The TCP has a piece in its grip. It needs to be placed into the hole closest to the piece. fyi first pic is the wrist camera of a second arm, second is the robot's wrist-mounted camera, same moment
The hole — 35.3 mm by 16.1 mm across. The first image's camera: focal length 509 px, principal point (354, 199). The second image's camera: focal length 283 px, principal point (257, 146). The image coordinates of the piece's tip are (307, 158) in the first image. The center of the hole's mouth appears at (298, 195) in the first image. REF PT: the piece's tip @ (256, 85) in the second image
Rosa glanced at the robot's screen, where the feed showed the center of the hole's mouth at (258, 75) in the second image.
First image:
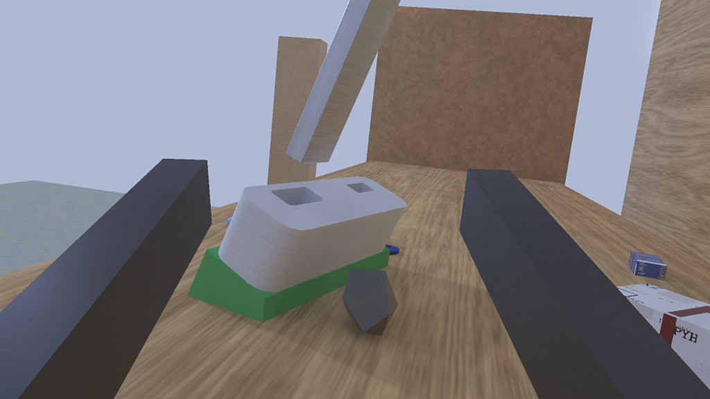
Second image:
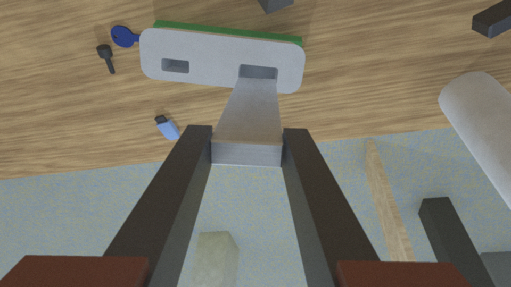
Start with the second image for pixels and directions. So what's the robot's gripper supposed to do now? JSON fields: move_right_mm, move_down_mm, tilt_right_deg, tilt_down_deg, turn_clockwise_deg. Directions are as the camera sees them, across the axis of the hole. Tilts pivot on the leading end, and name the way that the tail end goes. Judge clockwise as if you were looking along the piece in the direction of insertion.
{"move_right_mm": 1.1, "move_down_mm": -4.8, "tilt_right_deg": 2, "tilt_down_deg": -1, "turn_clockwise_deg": 4}
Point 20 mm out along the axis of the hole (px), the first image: (312, 165)
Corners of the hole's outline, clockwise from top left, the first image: (269, 190), (306, 186), (325, 200), (290, 206)
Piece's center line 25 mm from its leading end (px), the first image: (324, 118)
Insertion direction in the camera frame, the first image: [-0.42, 0.85, 0.32]
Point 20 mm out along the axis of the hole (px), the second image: (258, 79)
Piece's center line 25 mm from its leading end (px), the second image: (255, 92)
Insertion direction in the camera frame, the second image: [0.00, -0.40, 0.92]
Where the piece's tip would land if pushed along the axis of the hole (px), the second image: (256, 80)
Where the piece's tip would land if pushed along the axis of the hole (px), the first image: (293, 191)
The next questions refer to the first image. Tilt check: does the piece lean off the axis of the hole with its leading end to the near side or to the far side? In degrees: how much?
Near side, 2°
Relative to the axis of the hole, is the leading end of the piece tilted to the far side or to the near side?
Near side
